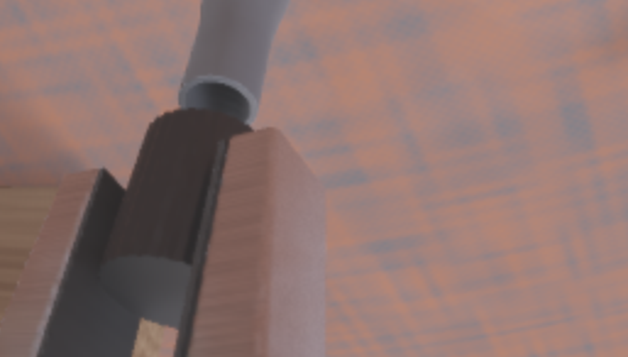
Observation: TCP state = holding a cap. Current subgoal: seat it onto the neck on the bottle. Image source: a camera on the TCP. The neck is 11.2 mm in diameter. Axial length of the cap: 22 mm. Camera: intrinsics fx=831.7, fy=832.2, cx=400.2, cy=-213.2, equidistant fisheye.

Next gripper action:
It's lined up and straight, so slide it straight on.
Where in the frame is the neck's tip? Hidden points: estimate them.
(217, 105)
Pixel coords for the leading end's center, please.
(209, 151)
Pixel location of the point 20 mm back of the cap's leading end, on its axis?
(175, 279)
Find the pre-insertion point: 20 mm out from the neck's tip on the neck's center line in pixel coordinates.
(190, 221)
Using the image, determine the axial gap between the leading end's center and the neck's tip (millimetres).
8.1 mm
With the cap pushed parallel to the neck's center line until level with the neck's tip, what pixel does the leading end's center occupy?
(219, 108)
